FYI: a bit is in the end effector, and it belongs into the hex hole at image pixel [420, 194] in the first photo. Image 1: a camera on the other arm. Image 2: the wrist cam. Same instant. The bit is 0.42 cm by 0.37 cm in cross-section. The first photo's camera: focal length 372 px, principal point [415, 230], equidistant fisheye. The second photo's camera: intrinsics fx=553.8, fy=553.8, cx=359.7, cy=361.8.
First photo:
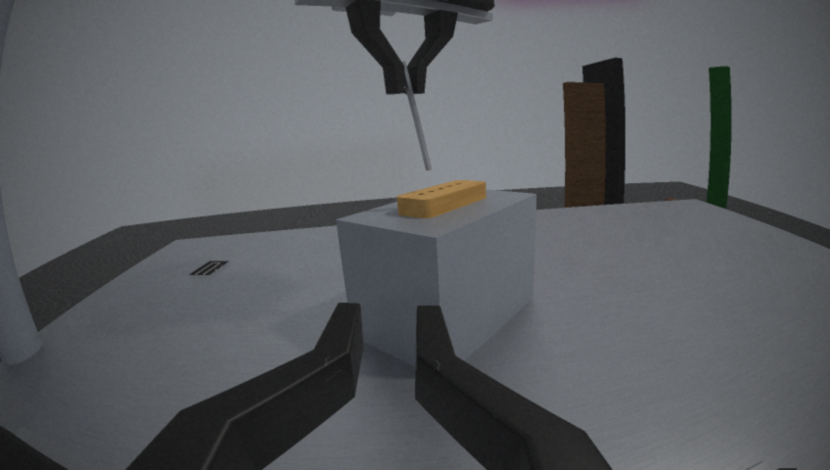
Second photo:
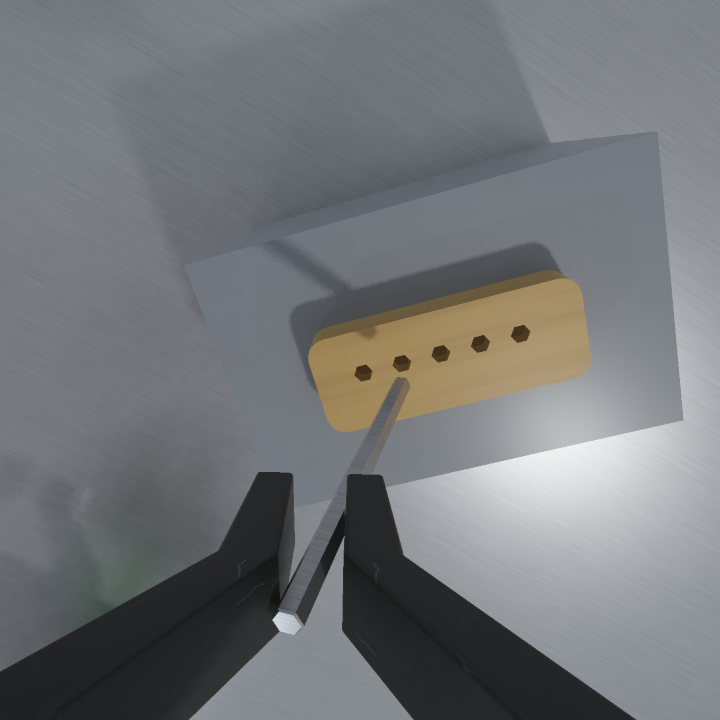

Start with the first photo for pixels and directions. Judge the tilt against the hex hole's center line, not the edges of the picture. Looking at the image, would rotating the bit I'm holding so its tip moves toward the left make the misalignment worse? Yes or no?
No
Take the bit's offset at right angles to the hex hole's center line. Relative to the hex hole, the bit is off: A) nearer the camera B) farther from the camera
B
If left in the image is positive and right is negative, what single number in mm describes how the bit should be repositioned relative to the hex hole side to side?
+5.7 mm
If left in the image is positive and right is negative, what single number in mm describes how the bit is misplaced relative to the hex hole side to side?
-5.7 mm
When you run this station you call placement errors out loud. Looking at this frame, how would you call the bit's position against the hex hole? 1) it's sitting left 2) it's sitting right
2
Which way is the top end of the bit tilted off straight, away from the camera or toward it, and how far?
Toward the camera, 11 degrees
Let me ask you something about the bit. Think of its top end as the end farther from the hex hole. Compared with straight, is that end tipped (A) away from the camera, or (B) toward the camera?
B
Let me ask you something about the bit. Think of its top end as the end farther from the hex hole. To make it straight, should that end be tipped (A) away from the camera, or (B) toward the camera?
A
